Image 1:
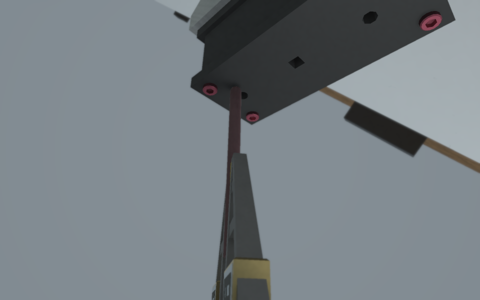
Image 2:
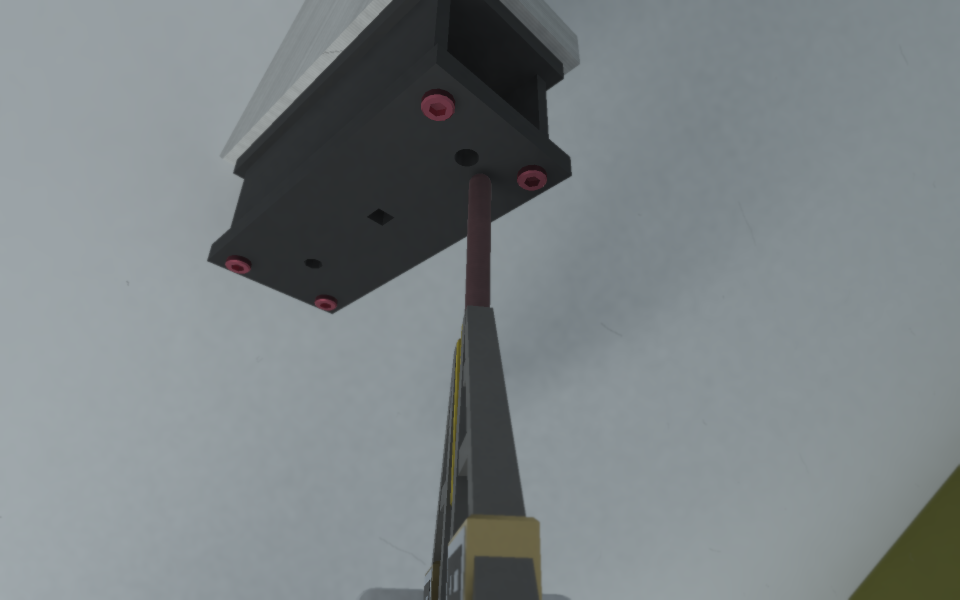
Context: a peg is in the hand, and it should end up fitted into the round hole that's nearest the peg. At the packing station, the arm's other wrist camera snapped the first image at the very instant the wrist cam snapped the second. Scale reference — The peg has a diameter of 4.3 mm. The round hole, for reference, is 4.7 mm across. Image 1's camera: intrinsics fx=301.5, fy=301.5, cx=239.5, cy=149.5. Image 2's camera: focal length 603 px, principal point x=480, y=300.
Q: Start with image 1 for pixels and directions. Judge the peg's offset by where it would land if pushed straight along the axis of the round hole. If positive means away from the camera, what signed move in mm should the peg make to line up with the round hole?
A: +4.9 mm
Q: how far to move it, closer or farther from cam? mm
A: farther, 4.9 mm
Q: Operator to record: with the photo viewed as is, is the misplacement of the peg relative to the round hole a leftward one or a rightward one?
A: Leftward
